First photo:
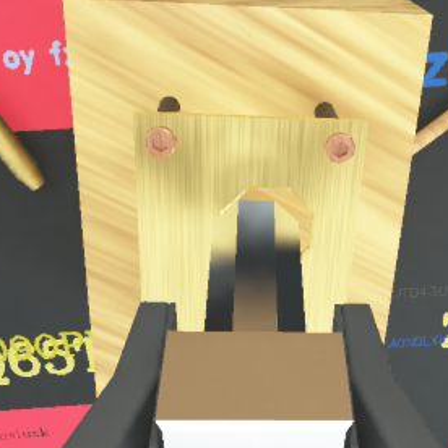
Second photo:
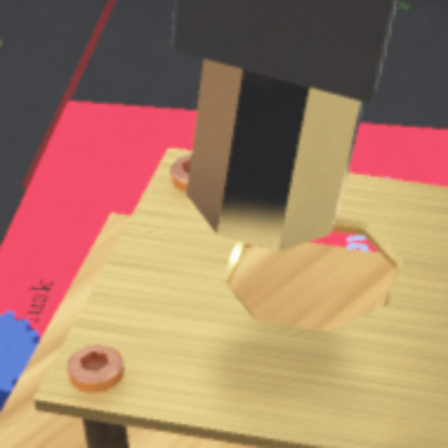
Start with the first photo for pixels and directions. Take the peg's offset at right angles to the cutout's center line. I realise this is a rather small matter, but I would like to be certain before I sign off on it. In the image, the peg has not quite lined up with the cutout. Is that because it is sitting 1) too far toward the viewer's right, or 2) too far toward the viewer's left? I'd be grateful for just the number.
2
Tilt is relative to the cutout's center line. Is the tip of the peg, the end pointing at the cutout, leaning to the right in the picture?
Yes
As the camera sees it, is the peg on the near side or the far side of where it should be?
the near side
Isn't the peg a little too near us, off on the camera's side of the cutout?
Yes
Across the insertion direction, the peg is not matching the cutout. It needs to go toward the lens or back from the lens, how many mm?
Back from the lens, 5 mm.
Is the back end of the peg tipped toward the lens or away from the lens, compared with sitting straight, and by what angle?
Away from the lens, 11°
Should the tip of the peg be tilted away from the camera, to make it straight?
Yes
